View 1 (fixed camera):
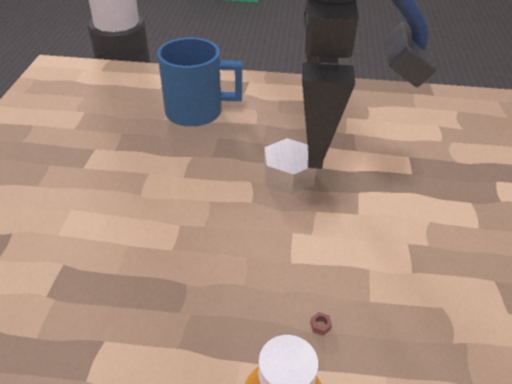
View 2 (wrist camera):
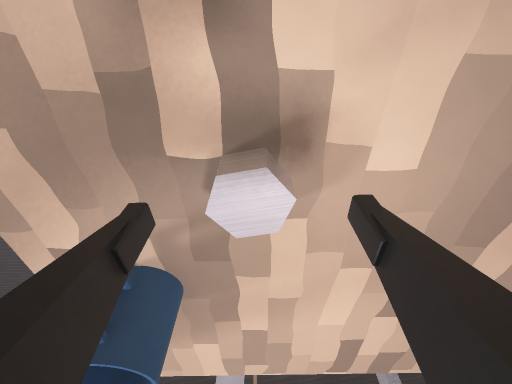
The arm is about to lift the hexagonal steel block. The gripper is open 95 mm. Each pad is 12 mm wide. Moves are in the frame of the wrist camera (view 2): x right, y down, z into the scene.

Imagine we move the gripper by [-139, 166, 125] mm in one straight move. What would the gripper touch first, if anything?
The mug

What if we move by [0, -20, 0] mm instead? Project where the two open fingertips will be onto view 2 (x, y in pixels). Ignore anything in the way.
[152, 173] and [349, 166]

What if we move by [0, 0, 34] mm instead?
[177, 208] and [326, 203]
